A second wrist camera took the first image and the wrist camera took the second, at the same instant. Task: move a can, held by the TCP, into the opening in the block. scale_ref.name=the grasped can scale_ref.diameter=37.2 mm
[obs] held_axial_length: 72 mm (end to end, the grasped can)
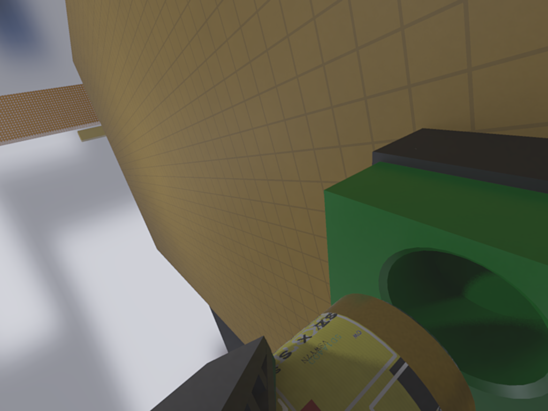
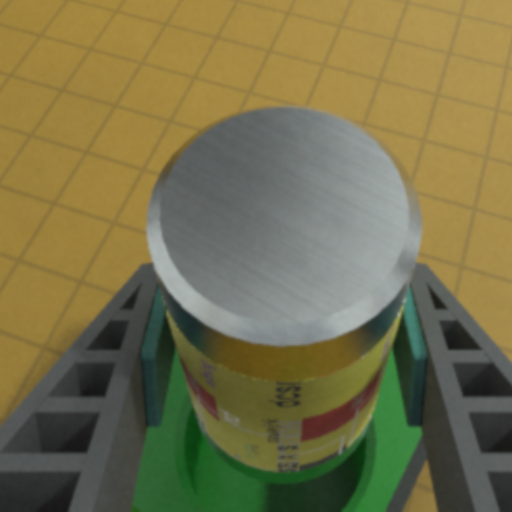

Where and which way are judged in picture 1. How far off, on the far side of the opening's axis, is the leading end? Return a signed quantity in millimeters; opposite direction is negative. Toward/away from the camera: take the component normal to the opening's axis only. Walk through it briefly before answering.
Picture 1: leading end at x=395, y=354, opening at x=449, y=319
Picture 2: leading end at x=283, y=388, opening at x=275, y=436
Let g be the gap along the axis, d the offset away from picture 1's camera, and s the offset to the right in picture 1
s ≈ -4.2 mm
In picture 1 it looks 15.4 mm out along the axis: 0.75 g + 0.66 d + 0.02 s = 15.4
In picture 2 it looks 2.1 mm across the axis (right is positive): -0.64 d - 0.77 s = 2.1
Solving: g = 19.1 mm, d = 1.8 mm
Answer: 1.8
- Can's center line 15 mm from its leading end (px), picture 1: x=358, y=395
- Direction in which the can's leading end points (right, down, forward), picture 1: [0.78, -0.38, 0.49]
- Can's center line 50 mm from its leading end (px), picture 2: x=284, y=279
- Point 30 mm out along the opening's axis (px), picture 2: x=273, y=391
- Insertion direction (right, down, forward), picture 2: [0.00, 0.63, 0.78]
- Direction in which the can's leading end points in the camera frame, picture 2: [0.00, 0.63, 0.78]
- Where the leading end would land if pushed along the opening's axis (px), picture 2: x=283, y=416
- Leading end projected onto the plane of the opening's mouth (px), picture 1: x=432, y=311
